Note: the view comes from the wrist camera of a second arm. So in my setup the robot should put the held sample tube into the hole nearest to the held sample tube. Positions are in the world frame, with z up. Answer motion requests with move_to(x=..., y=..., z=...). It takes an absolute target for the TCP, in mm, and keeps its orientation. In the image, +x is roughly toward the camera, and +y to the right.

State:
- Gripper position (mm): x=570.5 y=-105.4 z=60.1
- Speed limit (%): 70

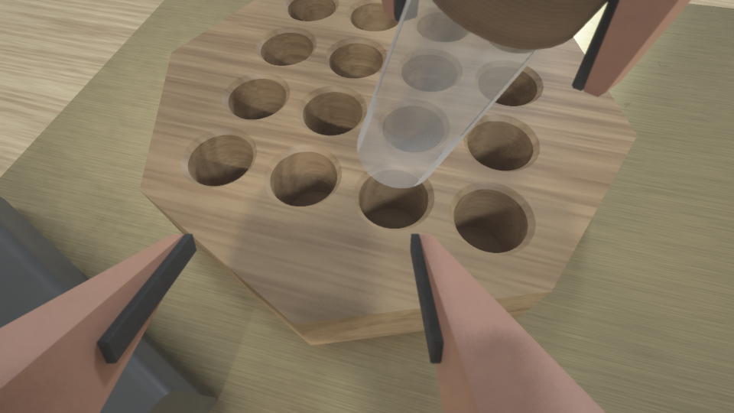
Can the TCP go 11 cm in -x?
move_to(x=460.5, y=-105.4, z=60.1)

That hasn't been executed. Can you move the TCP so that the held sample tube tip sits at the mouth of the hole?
move_to(x=570.5, y=-105.4, z=34.5)
